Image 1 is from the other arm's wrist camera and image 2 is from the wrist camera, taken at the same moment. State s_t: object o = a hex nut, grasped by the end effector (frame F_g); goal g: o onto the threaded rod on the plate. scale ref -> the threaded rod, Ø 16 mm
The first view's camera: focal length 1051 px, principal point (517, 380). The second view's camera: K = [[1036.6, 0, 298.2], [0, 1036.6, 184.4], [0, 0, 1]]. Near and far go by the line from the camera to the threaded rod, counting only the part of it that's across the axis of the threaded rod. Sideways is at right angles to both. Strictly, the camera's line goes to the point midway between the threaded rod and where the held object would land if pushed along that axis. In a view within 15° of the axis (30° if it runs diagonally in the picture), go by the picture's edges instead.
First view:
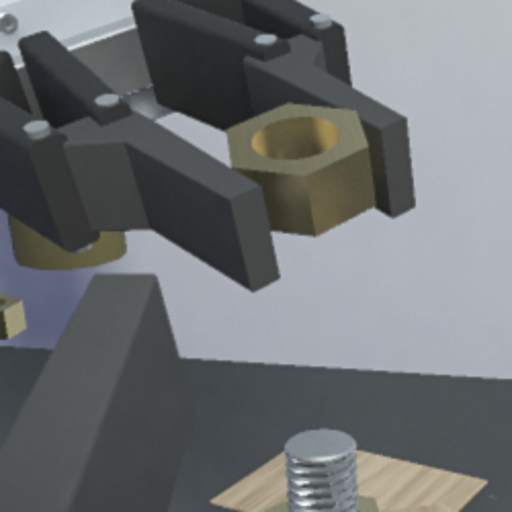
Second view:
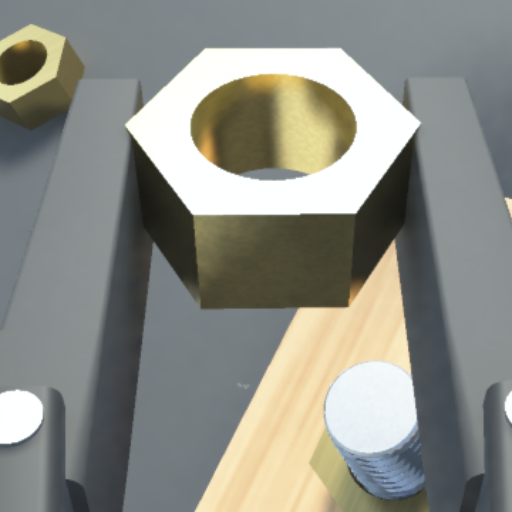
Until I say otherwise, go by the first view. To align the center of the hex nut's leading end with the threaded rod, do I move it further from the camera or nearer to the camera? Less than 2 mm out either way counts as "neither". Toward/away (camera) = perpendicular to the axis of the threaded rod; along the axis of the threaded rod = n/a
neither
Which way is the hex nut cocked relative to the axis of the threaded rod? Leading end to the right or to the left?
Right
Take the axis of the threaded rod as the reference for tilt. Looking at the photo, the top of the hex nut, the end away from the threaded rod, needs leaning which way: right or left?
right
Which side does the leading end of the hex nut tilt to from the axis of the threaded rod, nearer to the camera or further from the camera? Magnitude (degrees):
19° further
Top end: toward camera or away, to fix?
away
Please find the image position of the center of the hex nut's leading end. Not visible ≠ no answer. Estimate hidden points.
(307, 198)
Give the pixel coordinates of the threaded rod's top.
(320, 443)
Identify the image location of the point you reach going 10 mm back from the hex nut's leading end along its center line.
(299, 154)
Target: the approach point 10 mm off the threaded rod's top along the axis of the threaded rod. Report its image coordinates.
(318, 401)
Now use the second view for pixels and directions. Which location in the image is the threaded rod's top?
(371, 406)
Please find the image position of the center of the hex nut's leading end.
(274, 219)
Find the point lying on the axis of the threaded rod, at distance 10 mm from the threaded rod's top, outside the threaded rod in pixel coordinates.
(357, 379)
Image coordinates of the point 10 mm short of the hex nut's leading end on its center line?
(273, 151)
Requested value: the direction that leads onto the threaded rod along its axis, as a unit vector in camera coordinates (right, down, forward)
[0.26, 0.55, 0.80]
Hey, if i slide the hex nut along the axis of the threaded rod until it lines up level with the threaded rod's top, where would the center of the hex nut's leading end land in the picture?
(373, 407)
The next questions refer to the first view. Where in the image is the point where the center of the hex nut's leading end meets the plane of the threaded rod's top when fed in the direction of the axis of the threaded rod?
(318, 443)
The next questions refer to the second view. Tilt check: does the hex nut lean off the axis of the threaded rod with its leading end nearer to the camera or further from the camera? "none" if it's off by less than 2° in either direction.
Nearer
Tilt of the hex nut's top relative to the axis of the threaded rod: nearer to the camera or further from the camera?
Further
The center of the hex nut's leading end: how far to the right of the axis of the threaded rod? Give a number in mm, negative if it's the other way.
0.1
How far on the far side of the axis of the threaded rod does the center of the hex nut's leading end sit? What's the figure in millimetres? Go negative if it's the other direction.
-0.3
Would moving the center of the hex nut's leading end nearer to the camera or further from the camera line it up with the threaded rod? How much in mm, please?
0.3 mm further
